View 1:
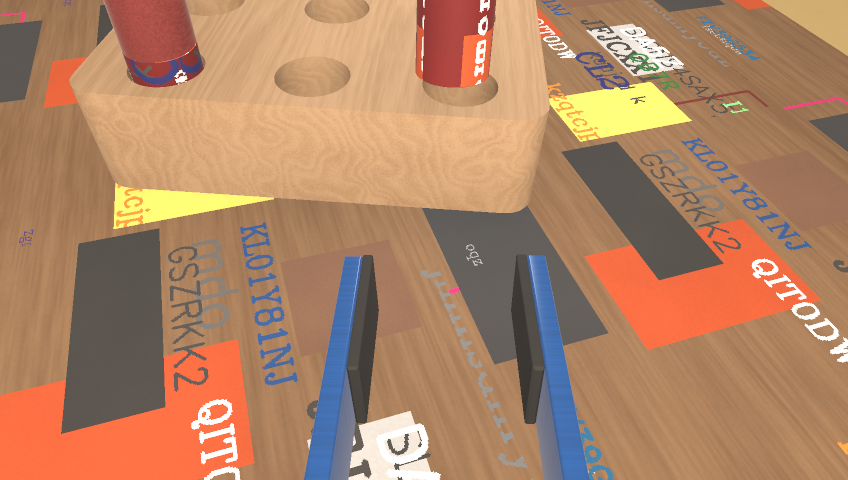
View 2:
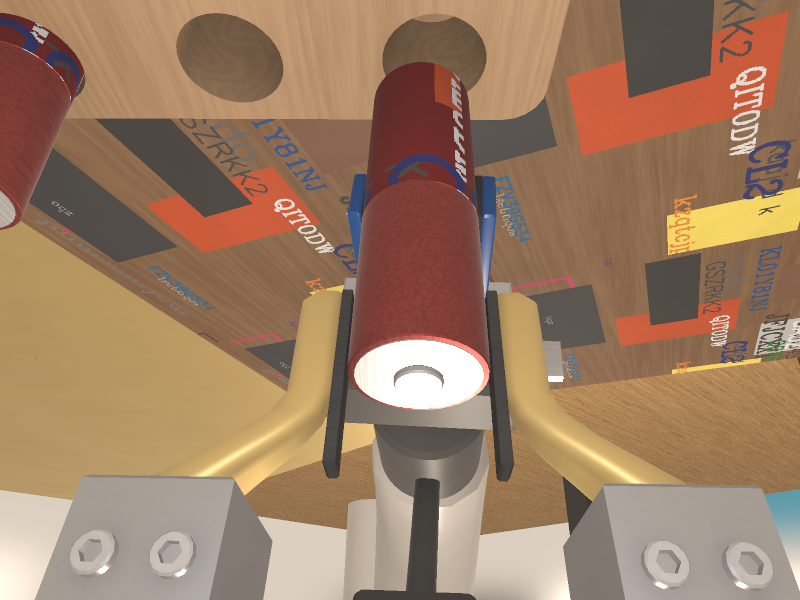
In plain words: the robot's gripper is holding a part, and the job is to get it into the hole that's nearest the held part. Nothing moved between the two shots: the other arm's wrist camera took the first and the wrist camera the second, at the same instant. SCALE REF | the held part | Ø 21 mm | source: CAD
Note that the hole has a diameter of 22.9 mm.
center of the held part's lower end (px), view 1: (452, 73)
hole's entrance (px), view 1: (460, 85)
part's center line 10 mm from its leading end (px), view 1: (454, 38)
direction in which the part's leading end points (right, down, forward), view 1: [-0.03, 0.79, 0.62]
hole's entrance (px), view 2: (434, 61)
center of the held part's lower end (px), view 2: (421, 105)
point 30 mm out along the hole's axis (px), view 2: (436, 163)
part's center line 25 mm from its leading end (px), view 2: (420, 178)
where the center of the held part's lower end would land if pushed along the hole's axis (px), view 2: (421, 83)
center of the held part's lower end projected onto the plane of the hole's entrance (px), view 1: (450, 95)

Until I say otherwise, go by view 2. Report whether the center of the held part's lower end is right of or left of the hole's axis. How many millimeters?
3.0 mm left

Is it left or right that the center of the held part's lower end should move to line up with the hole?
right

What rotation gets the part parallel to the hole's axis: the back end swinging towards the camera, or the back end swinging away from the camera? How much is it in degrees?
9° away

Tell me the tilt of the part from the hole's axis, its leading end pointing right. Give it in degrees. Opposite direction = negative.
0

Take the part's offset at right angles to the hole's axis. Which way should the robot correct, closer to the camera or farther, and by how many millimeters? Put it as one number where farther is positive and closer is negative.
-5.7 mm

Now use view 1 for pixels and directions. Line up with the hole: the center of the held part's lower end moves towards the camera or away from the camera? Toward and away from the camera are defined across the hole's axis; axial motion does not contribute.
away

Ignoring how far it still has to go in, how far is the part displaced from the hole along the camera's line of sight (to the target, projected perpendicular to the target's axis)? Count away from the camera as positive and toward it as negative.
-5.8 mm

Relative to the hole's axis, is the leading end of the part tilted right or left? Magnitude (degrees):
1° right
